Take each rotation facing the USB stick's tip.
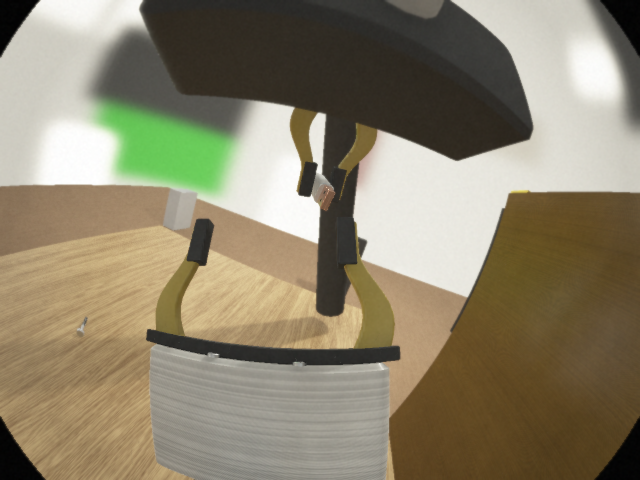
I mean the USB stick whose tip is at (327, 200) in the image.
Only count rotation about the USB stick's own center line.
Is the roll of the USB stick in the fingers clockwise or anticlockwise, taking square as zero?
Clockwise
